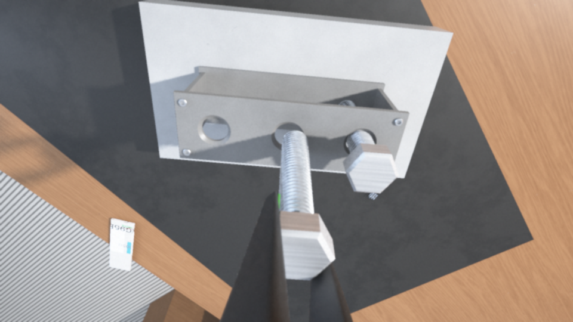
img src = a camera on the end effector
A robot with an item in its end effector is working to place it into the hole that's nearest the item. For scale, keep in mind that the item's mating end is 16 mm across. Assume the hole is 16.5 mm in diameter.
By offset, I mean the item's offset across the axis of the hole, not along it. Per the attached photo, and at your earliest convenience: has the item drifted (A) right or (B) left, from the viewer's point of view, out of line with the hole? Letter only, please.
A
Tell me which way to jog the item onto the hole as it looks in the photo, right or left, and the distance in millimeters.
Left, 4.5 millimeters
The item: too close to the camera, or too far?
Too far
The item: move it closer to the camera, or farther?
Closer
